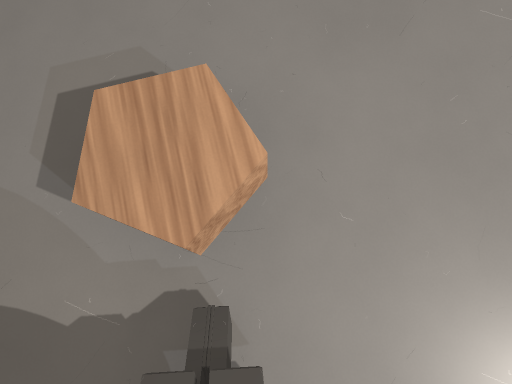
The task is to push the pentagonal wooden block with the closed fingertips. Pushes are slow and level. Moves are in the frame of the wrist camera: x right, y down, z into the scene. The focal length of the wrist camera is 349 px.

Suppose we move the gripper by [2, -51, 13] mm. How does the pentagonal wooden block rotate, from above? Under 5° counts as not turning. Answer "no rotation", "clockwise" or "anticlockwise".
anticlockwise

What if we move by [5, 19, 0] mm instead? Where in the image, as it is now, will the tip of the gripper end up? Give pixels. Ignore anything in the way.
[228, 367]

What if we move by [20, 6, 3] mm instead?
[269, 328]

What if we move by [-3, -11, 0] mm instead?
[204, 285]

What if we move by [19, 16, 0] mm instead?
[266, 358]
